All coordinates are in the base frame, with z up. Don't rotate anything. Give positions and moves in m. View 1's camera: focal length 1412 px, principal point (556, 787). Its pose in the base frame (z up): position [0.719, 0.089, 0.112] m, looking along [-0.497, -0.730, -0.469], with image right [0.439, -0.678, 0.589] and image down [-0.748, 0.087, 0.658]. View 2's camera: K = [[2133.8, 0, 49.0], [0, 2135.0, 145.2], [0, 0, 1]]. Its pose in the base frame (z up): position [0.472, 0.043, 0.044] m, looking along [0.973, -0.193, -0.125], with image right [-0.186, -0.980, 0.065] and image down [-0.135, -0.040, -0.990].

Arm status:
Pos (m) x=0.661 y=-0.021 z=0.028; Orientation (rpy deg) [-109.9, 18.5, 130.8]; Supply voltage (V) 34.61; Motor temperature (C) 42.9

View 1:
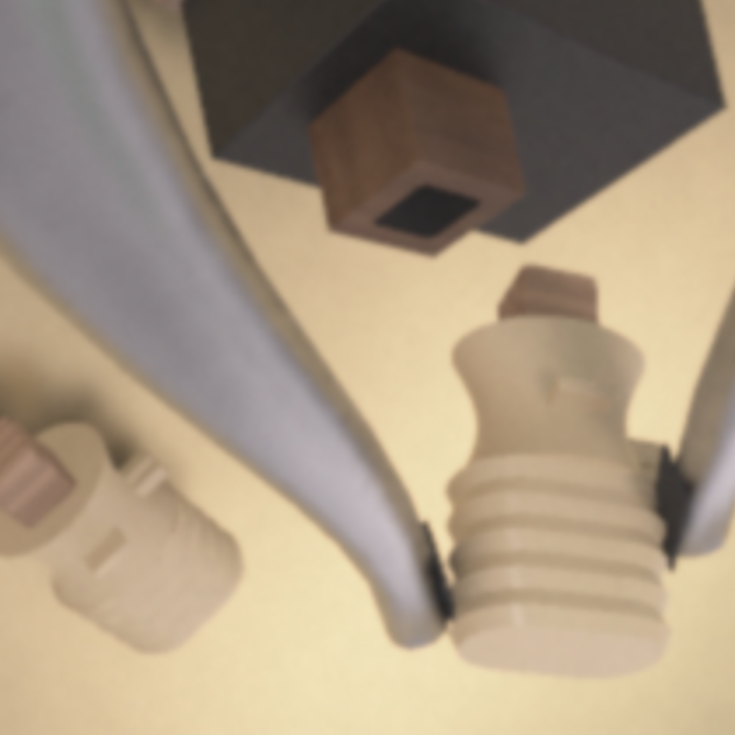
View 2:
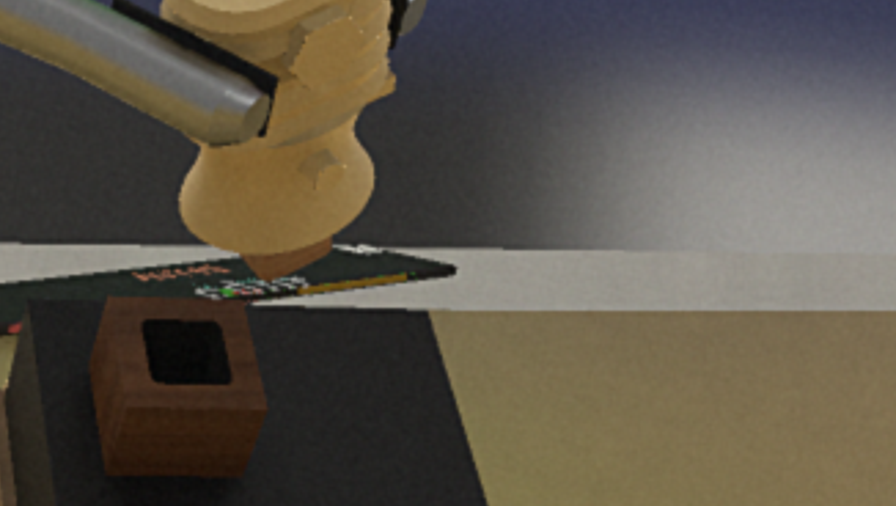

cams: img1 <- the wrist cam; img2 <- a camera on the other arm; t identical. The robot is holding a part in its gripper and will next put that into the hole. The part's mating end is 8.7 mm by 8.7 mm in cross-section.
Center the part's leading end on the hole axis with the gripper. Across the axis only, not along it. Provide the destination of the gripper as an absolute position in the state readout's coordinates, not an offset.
x=0.656 y=-0.012 z=0.024
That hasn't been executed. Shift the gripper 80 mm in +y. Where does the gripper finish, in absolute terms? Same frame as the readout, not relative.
x=0.661 y=0.059 z=0.028
